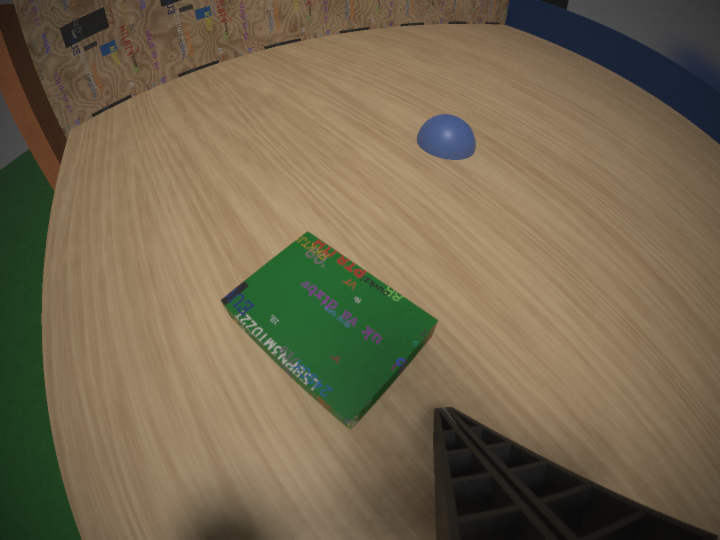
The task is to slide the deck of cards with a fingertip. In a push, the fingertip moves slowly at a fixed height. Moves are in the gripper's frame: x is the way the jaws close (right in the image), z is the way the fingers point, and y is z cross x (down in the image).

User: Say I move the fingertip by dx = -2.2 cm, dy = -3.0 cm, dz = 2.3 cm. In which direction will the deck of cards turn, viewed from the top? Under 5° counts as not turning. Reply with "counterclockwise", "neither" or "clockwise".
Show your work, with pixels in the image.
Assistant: The push goes from (442, 424) to (385, 349).
In the image, it goes mostly up.
The center of mass is at (325, 320).
The push's line passes right of the center of mass.
Pushing up, right of the center of mass, turns it counterclockwise.
Answer: counterclockwise

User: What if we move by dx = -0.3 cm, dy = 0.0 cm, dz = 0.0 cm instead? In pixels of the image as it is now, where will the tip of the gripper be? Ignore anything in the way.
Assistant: (436, 425)

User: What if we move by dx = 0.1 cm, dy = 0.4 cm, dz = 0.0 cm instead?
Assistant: (444, 432)
